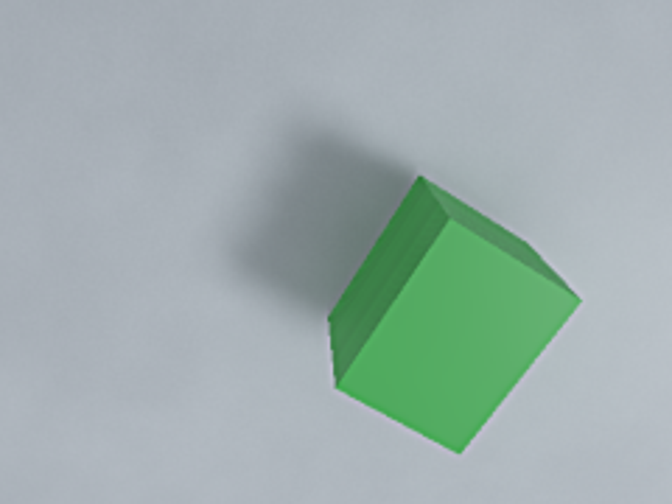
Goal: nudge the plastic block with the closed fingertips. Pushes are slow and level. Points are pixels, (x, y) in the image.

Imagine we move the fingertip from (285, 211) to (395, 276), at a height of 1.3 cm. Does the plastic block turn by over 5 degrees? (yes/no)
no
